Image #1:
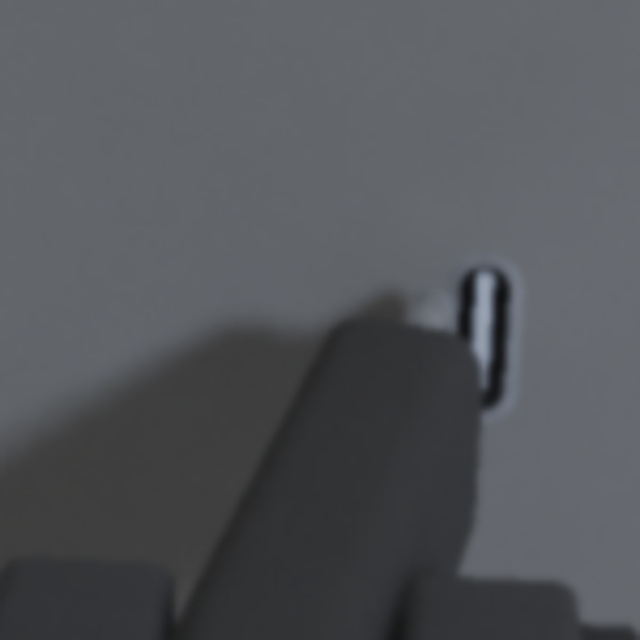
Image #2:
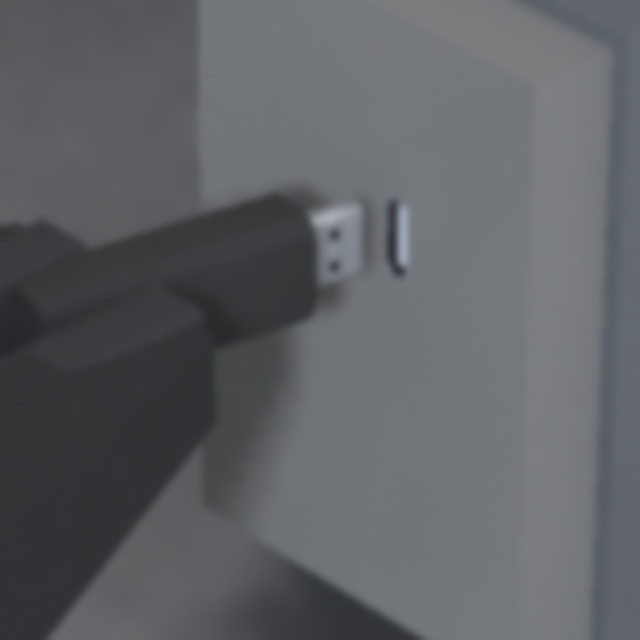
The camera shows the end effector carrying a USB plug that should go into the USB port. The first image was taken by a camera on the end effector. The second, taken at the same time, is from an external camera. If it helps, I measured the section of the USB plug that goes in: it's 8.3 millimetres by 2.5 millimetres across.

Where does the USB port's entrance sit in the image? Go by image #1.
[482, 339]
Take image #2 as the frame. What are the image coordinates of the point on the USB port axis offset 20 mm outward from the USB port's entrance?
[247, 310]
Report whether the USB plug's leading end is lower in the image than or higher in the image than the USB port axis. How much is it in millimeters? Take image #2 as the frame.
higher, 2.0 mm
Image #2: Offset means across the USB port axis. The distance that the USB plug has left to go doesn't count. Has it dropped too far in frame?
No
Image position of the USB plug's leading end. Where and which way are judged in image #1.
[431, 359]
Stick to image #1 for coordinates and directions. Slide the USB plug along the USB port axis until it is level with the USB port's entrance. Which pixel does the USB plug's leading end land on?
[431, 331]
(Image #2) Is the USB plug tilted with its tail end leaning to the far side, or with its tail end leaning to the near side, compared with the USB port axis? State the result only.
far side
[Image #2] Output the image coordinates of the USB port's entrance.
[397, 238]
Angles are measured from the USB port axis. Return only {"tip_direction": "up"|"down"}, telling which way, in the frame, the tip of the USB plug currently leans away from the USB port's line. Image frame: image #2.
{"tip_direction": "down"}
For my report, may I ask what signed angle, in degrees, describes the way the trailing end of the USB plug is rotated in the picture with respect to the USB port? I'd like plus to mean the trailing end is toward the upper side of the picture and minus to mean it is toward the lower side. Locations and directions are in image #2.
+7°
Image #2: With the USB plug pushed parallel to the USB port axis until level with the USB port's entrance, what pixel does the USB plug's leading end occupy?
[377, 225]
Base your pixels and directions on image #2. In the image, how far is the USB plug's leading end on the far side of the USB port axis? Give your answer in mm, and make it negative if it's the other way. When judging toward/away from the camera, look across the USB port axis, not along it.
1.9
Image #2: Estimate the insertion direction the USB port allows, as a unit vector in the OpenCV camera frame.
[0.71, -0.40, 0.57]
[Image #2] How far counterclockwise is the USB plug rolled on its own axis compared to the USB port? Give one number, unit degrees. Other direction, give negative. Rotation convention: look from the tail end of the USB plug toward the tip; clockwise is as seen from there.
0
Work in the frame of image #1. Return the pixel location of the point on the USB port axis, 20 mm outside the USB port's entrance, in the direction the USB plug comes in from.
[485, 563]
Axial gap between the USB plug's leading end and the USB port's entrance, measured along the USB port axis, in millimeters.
2.8 mm
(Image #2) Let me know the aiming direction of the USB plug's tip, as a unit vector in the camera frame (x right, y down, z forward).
[0.84, -0.31, 0.45]
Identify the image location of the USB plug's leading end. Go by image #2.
[357, 235]
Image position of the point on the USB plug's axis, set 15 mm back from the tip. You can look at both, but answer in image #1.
[362, 520]
